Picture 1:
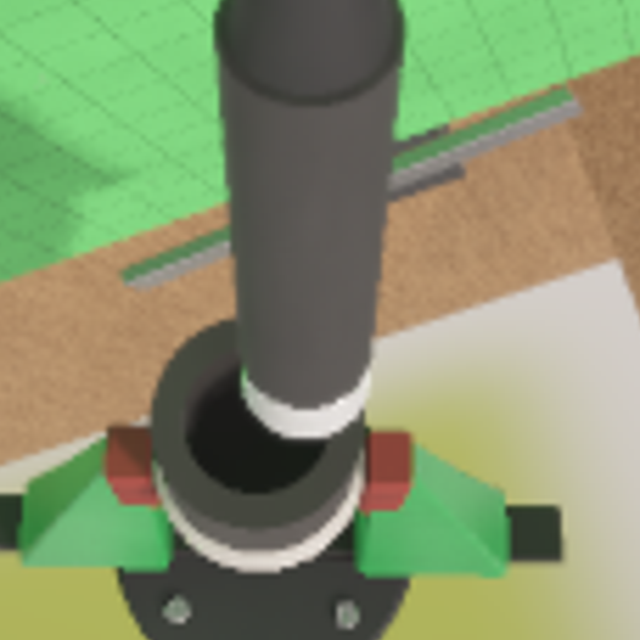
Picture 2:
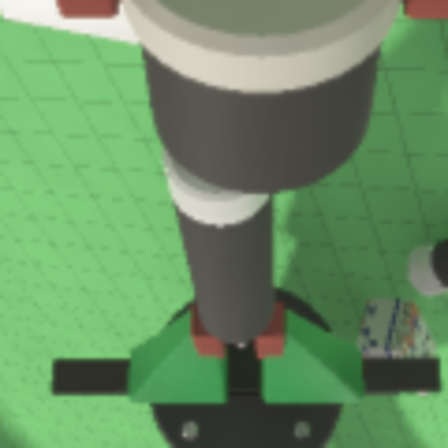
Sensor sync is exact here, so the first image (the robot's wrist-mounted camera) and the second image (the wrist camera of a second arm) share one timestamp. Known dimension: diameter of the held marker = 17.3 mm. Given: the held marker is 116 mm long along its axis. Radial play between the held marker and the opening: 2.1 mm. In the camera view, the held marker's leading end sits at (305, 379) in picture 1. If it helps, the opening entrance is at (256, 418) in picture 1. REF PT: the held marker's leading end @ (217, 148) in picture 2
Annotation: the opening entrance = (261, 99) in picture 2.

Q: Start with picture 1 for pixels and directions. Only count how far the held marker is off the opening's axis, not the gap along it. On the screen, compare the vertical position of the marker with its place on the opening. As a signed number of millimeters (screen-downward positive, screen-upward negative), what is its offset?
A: -1.8 mm

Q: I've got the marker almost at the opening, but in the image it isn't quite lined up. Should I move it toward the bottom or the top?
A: bottom

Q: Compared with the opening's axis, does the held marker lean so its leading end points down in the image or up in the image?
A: Down

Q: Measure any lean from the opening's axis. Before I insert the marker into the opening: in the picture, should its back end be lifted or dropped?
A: Dropped

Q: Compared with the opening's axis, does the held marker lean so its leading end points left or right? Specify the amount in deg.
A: Right, 1°
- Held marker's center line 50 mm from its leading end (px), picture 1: (307, 203)
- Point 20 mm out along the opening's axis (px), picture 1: (254, 384)
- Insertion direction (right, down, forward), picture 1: [0.01, 0.43, 0.90]
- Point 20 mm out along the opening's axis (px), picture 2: (261, 174)
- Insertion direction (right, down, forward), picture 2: [0.00, -0.58, -0.81]
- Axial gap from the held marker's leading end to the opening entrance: 15.4 mm
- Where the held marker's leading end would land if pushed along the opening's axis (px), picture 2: (213, 88)
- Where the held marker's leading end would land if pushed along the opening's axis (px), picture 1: (304, 405)
